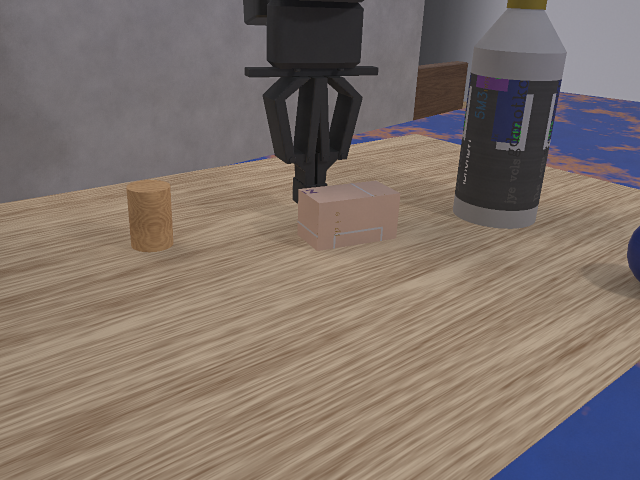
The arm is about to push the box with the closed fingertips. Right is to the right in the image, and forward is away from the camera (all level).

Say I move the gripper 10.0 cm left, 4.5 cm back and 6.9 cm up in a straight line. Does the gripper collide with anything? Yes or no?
No
